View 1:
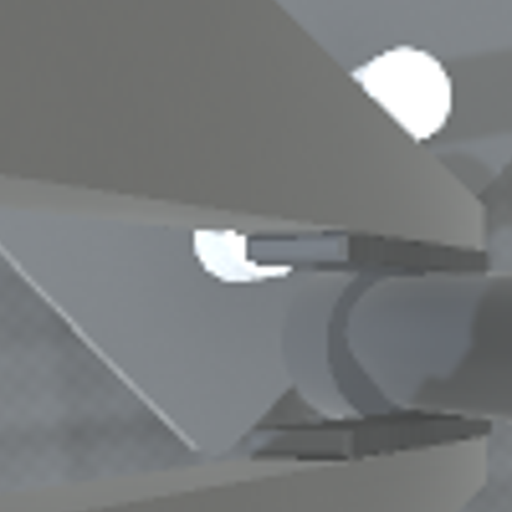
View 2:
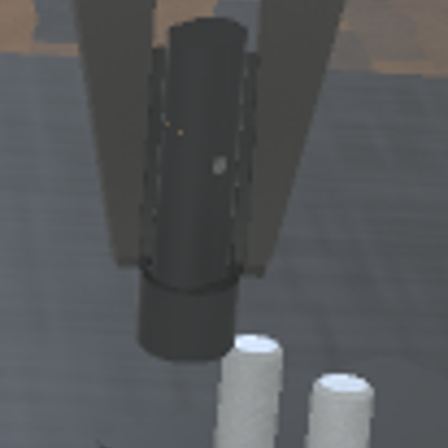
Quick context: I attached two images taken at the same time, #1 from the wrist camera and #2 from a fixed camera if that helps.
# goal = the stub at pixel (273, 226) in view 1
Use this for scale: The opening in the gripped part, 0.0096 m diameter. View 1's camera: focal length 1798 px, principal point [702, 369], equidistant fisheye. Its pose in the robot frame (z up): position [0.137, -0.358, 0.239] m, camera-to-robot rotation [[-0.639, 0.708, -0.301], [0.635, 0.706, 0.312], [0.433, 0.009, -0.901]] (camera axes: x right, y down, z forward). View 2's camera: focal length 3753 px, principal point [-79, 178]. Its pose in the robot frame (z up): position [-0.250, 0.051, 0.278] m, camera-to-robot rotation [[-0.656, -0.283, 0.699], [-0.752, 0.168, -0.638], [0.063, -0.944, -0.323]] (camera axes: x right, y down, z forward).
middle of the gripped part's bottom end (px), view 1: [355, 341]
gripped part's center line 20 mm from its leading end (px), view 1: [447, 345]
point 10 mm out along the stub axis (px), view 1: [297, 218]
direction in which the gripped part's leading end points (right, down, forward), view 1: [-0.55, -0.03, 0.84]
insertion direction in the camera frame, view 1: [-0.43, -0.01, 0.90]
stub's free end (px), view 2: [254, 344]
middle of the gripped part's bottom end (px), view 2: [185, 340]
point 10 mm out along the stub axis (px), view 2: [260, 281]
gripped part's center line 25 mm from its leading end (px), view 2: [196, 189]
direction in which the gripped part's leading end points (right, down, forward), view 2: [-0.03, 0.90, 0.44]
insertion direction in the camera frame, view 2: [-0.06, 0.94, 0.32]
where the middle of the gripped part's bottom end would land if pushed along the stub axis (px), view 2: [183, 356]
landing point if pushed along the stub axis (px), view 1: [349, 341]
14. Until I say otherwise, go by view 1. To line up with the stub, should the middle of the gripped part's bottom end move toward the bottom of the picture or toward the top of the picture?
up
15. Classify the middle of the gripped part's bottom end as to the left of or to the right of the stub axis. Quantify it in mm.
7.3 mm right
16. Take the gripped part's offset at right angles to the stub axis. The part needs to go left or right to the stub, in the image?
Left
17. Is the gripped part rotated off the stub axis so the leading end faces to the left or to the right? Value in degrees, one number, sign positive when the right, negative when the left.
-7.5
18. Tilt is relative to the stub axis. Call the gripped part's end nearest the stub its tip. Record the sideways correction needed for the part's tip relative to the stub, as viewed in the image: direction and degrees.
Right, 7.5°
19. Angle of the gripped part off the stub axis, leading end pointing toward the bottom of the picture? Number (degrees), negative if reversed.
-1.2
